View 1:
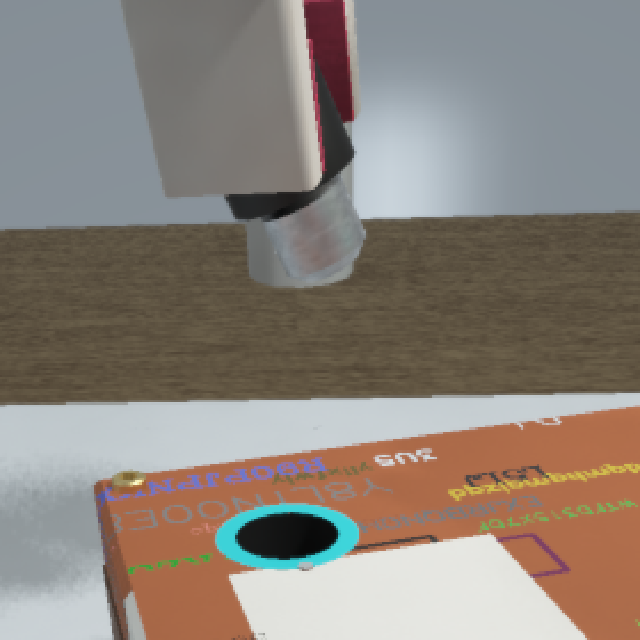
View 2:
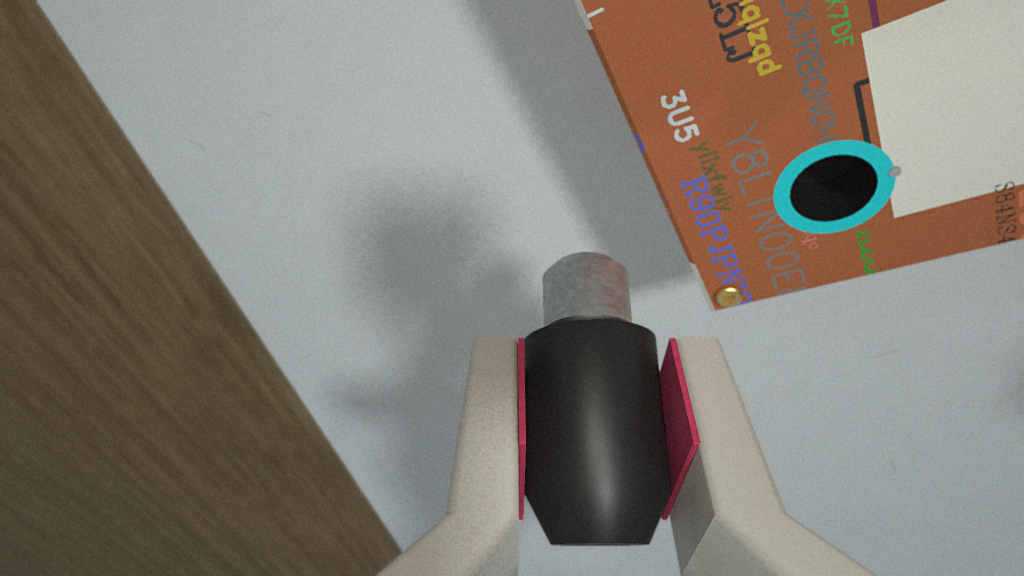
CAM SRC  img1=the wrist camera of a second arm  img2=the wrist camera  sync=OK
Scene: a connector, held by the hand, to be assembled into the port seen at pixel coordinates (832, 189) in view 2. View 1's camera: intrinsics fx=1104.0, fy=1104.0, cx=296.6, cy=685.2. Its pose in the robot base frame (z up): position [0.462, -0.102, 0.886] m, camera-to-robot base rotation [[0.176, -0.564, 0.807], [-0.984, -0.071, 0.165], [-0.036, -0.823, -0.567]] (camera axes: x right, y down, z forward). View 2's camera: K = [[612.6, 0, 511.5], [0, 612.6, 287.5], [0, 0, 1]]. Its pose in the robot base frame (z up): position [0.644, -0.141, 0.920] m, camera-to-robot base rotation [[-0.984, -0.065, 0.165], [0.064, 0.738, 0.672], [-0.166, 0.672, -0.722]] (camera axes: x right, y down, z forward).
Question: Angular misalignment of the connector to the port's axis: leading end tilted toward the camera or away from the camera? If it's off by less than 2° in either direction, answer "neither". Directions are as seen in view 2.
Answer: Toward

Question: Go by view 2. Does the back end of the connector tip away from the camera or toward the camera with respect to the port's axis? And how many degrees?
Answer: Away, 24°

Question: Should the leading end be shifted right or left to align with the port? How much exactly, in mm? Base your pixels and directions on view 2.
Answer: Right, 44 mm

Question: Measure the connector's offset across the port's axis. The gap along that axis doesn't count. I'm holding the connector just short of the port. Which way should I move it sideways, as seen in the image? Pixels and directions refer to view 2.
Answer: Right.

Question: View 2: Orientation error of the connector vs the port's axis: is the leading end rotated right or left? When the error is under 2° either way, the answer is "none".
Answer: none

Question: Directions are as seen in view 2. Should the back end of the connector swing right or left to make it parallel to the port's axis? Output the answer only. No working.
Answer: Left

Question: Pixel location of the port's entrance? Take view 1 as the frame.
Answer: (287, 535)

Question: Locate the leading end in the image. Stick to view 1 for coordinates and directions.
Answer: (331, 265)

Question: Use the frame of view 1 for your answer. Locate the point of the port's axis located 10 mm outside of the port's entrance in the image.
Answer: (284, 471)

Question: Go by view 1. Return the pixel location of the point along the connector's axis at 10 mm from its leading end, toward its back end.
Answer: (304, 208)

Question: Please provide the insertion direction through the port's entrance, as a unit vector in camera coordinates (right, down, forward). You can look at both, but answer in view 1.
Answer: [0.04, 0.82, 0.57]

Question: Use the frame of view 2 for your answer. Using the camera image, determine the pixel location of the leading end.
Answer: (584, 265)

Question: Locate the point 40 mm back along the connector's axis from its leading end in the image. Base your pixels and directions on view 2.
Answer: (597, 514)

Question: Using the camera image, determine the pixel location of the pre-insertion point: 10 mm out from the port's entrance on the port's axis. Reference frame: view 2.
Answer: (844, 220)

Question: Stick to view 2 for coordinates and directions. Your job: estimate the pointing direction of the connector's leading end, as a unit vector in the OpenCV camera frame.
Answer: [0.00, -0.91, 0.41]

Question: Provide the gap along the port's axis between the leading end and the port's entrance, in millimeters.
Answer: 27 mm

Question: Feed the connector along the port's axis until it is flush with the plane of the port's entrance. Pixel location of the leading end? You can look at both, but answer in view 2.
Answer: (595, 180)

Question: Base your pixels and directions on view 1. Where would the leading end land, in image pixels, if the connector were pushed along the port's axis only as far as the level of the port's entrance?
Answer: (334, 421)

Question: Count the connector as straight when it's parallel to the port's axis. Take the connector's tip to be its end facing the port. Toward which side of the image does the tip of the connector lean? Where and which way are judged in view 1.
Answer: Right
